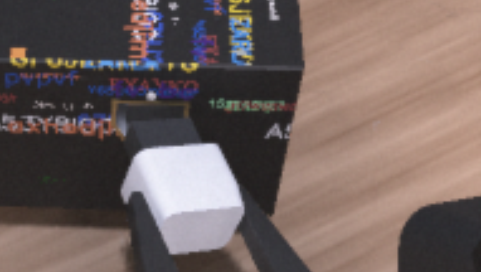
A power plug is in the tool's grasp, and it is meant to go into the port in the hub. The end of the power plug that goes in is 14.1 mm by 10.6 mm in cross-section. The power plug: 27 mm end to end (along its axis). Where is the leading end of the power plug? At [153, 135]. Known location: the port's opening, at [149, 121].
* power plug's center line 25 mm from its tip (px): [193, 223]
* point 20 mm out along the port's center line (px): [148, 192]
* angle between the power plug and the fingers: 0°
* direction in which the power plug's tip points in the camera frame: [-0.28, -0.77, 0.57]
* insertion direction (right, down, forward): [0.07, -0.80, 0.60]
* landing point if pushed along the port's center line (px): [153, 119]

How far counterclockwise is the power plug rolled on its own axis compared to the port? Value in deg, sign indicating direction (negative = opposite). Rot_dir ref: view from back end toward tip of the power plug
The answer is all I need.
-14

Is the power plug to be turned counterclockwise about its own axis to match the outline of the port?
yes

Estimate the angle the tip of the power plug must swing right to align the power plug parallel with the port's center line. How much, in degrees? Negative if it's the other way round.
20

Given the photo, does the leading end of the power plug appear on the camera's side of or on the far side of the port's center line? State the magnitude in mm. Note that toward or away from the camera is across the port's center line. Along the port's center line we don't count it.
camera's side, 0.6 mm

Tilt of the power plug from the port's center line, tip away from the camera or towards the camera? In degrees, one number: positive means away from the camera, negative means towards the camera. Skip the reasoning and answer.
-2
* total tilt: 20°
